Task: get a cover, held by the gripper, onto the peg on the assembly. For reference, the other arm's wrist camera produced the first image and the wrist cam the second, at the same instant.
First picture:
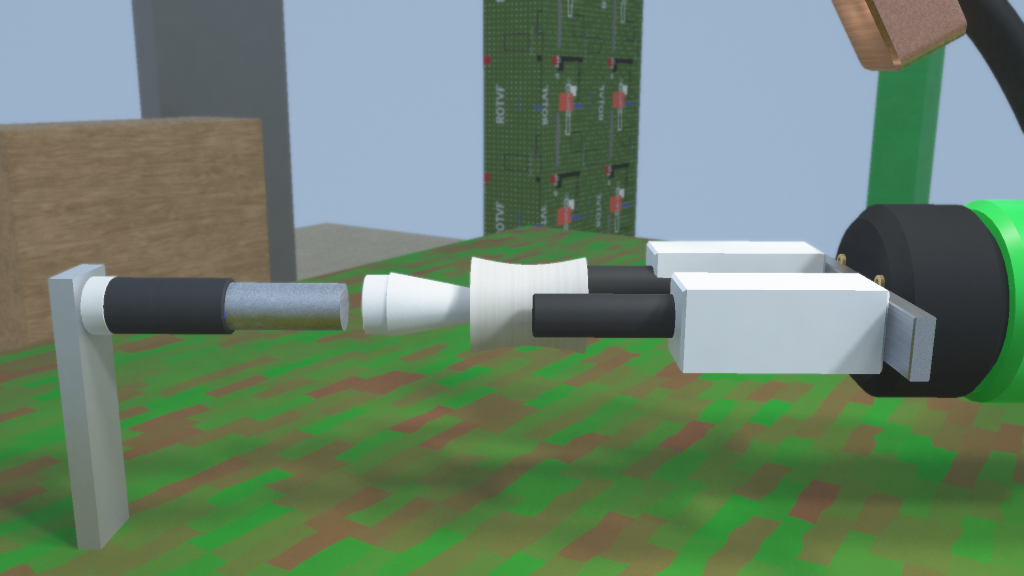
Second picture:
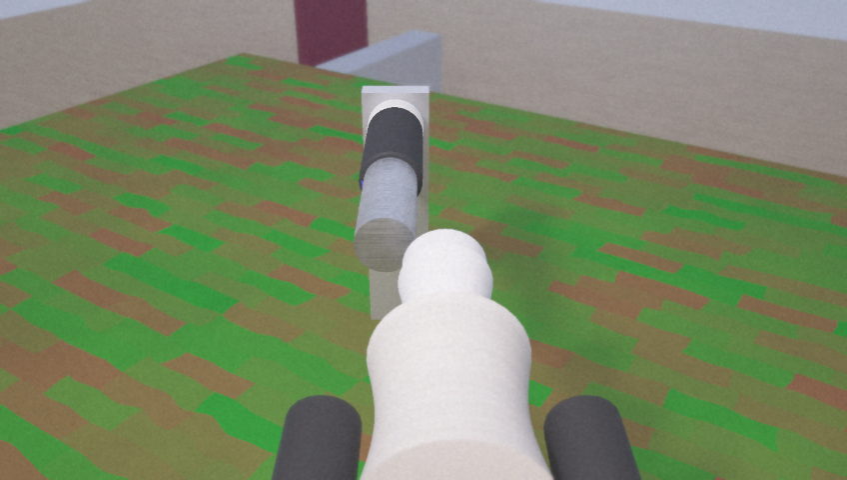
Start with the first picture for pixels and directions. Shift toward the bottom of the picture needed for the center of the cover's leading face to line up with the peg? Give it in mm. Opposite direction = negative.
+0.8

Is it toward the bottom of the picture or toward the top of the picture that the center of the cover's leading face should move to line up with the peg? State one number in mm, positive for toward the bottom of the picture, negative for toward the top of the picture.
+0.8

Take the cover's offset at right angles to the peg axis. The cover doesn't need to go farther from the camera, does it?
No, it doesn't.

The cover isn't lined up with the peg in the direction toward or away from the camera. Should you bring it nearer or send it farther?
Nearer
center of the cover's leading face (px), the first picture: (366, 304)
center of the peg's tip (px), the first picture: (344, 306)
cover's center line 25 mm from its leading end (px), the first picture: (442, 305)
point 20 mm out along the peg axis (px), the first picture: (408, 307)
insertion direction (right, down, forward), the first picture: [-1.00, -0.01, 0.01]
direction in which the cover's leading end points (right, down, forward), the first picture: [-1.00, -0.01, 0.01]
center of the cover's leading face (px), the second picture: (444, 265)
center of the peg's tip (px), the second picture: (384, 245)
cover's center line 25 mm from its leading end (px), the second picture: (447, 329)
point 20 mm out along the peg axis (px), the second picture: (380, 292)
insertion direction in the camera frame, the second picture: [0.00, -0.49, 0.87]
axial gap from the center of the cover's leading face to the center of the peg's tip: 4.6 mm
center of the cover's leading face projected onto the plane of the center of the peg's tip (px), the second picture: (444, 255)
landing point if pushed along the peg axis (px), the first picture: (352, 304)

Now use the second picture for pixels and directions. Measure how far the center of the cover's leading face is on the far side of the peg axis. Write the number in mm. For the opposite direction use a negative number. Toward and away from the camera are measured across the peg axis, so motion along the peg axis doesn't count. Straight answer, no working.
+2.4
